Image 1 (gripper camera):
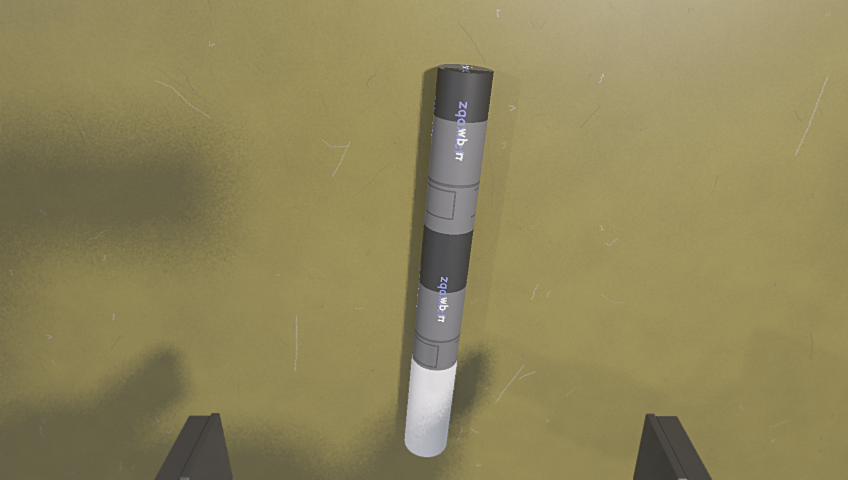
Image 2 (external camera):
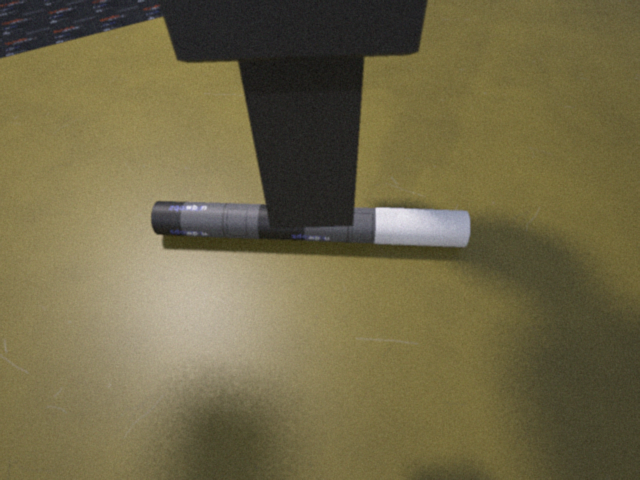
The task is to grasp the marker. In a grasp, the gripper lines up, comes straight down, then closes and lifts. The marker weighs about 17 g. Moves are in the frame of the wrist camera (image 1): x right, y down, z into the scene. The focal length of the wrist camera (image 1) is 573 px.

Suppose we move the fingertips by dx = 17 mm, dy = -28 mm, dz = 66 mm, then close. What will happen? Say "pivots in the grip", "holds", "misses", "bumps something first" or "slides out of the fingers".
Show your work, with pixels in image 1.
Open fingertips: (341, 294) and (615, 294)
Their height above the table: 6 mm
Way in: clear.
The fingers overlap it by 10 mm from their tips.
Width at the pads: 16 mm
Once gripped, the pads press on it head-on.
Weight: about 17 g
Center of mass: (442, 284), 5 mm horizontally from the middle of where it's gripped
The pads can hold that.
Answer: holds
